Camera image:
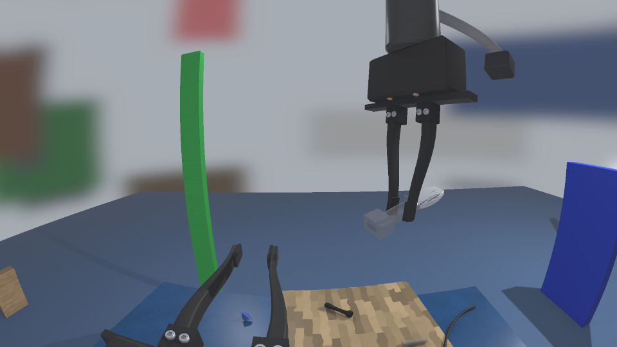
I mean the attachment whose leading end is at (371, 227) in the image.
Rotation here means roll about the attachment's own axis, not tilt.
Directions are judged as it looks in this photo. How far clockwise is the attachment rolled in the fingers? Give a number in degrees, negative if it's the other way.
13
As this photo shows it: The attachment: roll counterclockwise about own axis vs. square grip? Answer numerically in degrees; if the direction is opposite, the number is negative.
-13
